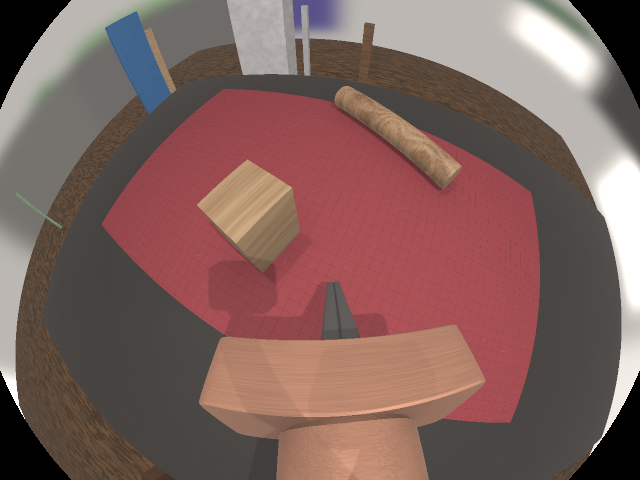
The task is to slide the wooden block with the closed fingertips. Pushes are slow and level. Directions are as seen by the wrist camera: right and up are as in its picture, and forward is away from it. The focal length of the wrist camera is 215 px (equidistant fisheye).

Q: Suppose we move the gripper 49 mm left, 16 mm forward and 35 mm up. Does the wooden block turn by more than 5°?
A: No.

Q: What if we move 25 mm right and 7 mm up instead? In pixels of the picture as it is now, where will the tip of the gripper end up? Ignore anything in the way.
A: (367, 275)
